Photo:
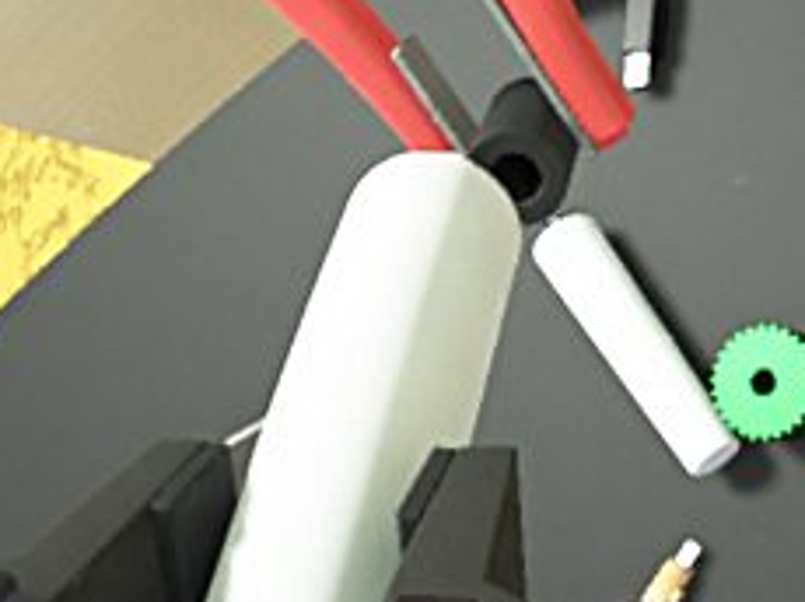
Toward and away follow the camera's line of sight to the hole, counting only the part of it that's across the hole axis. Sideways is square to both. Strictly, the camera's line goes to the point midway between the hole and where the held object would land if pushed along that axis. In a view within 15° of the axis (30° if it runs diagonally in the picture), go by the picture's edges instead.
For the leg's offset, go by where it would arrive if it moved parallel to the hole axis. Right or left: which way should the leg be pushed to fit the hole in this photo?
It should be pushed to the right.
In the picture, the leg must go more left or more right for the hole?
More right
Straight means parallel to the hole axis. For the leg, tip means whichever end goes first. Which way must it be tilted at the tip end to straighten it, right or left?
right
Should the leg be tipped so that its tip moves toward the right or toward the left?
Its tip should move toward the right.
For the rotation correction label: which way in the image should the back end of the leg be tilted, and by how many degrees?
Left, 3°
